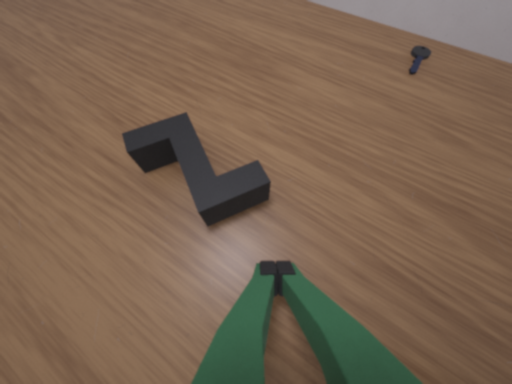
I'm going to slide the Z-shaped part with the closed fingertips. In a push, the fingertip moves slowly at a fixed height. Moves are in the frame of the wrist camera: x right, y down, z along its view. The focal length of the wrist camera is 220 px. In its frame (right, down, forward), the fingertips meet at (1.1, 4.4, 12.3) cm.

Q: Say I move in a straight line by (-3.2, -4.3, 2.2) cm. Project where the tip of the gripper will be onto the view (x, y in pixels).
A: (224, 193)

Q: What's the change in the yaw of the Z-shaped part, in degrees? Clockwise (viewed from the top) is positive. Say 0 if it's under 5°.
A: 0
